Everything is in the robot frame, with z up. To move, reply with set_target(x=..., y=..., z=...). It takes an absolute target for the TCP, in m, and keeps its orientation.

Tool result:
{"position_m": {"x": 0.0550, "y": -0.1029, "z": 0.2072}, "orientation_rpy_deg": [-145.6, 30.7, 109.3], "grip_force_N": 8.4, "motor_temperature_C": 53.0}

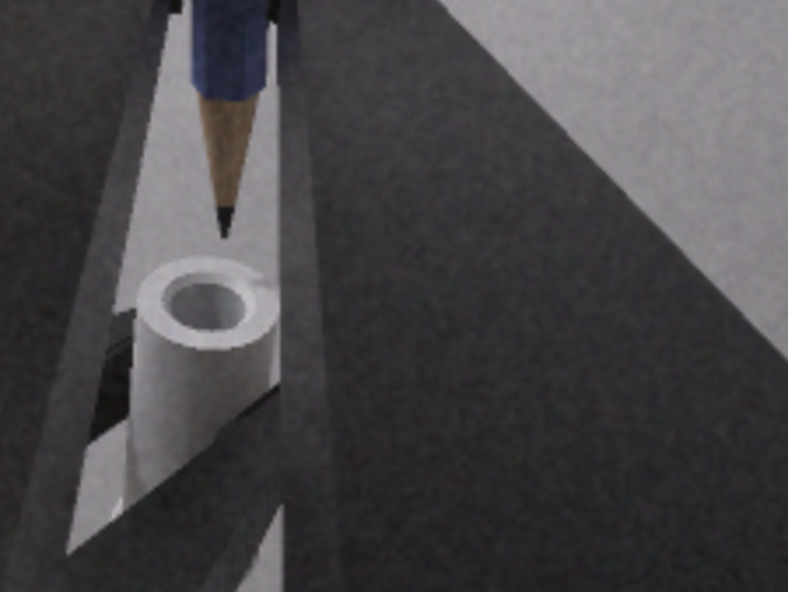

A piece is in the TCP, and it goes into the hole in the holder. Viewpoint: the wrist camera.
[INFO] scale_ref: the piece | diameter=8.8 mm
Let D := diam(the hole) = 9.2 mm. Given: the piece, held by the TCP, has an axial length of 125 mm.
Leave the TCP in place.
set_target(x=0.0550, y=-0.1029, z=0.2072)
